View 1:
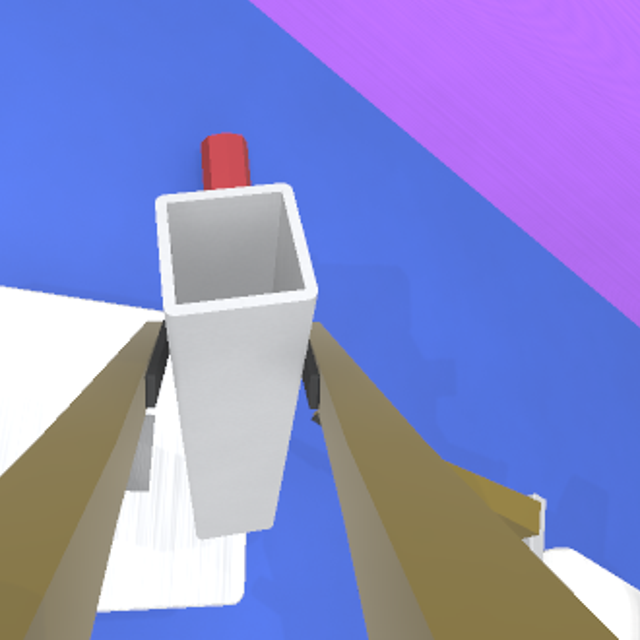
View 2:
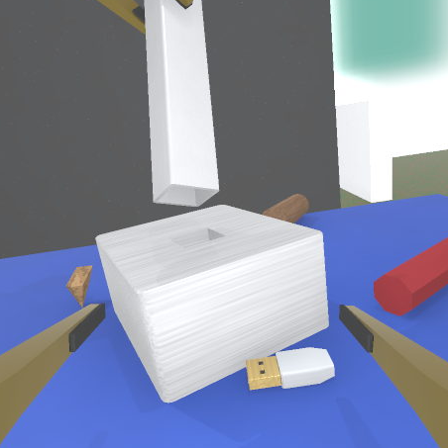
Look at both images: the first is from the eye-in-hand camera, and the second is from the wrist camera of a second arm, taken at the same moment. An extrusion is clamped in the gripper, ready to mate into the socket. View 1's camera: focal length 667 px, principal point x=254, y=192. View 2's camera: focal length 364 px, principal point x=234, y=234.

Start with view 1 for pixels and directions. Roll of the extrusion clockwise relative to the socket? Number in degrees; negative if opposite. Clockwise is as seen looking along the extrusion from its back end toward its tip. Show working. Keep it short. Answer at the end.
Across its tip, its midline runs from x=192, y=499 to x=267, y=487
Matched to the socket, that would run from x=192, y=495 to x=268, y=491
So it's rolled about 6° counterclockwise
=> -6

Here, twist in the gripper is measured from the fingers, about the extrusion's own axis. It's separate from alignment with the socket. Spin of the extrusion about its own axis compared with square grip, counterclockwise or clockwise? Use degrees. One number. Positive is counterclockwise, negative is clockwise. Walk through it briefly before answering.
Across its tip, its midline runs from x=192, y=499 to x=267, y=487
Square in the fingers, that would run from x=192, y=493 to x=268, y=493
So it's rolled about 8° counterclockwise
=> 8

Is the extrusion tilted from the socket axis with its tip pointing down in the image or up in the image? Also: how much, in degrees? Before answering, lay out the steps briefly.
Tip at x=230, y=493
50 mm back along its center line: x=231, y=420
If it were straight, that would be at x=342, y=495
The difference has a component of 79.7 px up in the image
At about 5.22 px/mm, that's 79.7 / 5.22 = 15.3 mm
Its back end leans asin(15.3 / 50) = 18° that way, so its tip points down in the image
=> 18° down

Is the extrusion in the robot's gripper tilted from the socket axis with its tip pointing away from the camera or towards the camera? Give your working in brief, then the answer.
Tip at x=230, y=493
50 mm back along its center line: x=231, y=420
If it were straight, that would be at x=342, y=495
The difference has a component of 87.7 px towards the camera
At about 4.12 px/mm, that's 87.7 / 4.12 = 21.3 mm
Its back end leans asin(21.3 / 50) = 25° that way, so its tip points away from the camera
=> Away

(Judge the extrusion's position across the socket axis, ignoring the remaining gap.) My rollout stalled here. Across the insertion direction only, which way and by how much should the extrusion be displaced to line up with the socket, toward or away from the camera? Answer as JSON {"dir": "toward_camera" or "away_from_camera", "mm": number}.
{"dir": "toward_camera", "mm": 23.0}

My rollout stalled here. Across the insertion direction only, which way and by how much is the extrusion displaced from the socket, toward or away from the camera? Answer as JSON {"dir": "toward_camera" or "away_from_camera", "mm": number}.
{"dir": "away_from_camera", "mm": 23.0}
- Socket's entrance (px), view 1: x=117, y=450
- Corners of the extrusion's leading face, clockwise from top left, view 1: x=189, y=460, x=261, y=450, x=274, y=527, x=196, y=540
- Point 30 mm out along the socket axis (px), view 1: x=156, y=445
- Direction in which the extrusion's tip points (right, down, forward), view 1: [-0.03, 0.65, 0.76]
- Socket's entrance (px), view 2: x=196, y=237
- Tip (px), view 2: x=185, y=196
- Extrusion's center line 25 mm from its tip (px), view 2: x=181, y=138
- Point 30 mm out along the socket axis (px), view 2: x=185, y=174
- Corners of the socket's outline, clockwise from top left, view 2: x=168, y=238, x=207, y=227, x=226, y=235, x=184, y=248
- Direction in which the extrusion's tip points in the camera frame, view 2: [0.10, 0.96, -0.25]
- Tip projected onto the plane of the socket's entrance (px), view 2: x=196, y=255
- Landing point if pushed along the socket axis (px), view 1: x=192, y=492

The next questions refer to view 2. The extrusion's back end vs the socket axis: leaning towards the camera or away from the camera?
Away

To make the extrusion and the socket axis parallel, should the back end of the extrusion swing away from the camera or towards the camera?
Towards

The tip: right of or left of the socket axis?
Left
